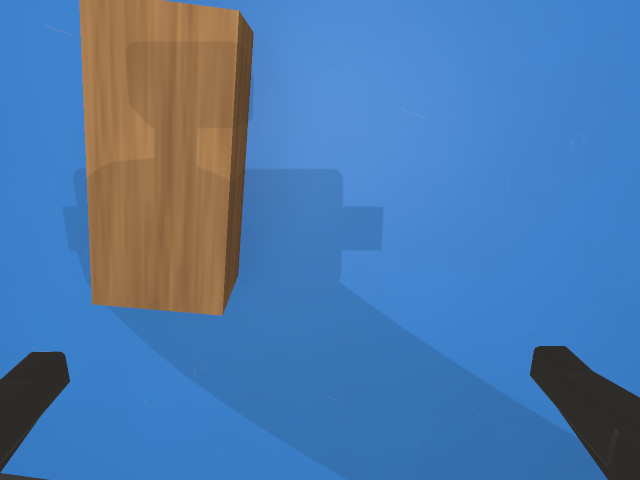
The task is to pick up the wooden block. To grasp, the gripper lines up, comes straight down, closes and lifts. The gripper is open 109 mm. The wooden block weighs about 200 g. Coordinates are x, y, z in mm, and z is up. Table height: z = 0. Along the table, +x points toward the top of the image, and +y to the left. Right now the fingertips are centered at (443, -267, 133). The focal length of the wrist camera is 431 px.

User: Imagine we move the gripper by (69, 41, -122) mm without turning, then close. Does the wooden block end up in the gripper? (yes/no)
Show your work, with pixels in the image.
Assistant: Open fingertips: (90, 81) and (330, 84)
Their height above the table: 11 mm
Way in: clear.
The fingers overlap it by 37 mm from their tips.
Width at the pads: 58 mm
Once gripped, the pads press on it about 10° from head-on.
Weight: about 200 g
Center of mass: (175, 163), 35 mm horizontally from the middle of where it's gripped
The pads can hold that.
Answer: yes
